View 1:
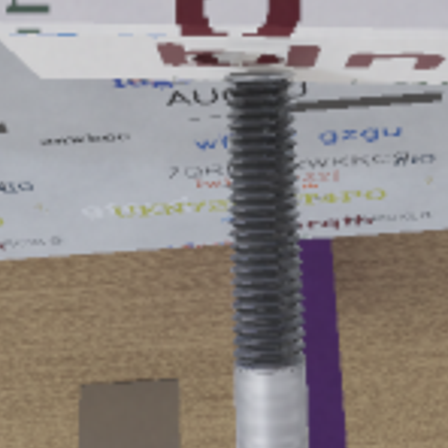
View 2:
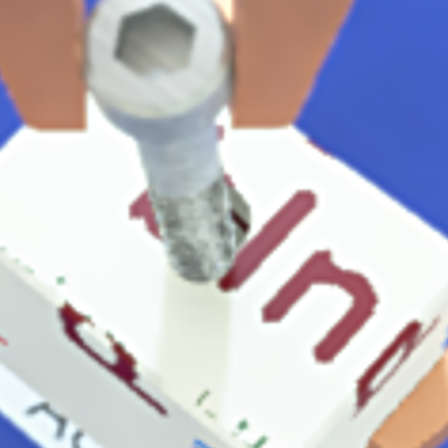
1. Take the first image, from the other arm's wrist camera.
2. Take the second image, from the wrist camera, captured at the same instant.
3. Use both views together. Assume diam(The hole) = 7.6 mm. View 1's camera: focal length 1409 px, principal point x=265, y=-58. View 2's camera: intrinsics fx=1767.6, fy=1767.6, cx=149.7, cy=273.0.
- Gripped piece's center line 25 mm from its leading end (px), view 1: x=270, y=382
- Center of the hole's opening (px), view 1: x=237, y=59
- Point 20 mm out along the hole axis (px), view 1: x=232, y=318
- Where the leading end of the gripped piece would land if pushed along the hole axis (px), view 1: x=259, y=64
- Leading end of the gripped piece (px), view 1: x=259, y=72
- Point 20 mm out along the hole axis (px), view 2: x=213, y=96
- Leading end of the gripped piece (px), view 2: x=201, y=251
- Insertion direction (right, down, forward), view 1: [0.01, -0.97, 0.22]

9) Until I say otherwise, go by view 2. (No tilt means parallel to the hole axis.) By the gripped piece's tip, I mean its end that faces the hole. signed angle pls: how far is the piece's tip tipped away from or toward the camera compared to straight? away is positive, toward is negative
+10°

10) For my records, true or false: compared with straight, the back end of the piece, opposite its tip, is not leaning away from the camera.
True
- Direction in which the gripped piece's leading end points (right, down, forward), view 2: [0.09, 0.27, 0.96]
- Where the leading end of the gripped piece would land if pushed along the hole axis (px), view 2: x=201, y=255
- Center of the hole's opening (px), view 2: x=208, y=218

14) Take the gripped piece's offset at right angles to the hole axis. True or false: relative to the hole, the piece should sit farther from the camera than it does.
True

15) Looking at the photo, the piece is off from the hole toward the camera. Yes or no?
Yes
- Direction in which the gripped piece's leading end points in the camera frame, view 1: [-0.04, -1.00, 0.04]
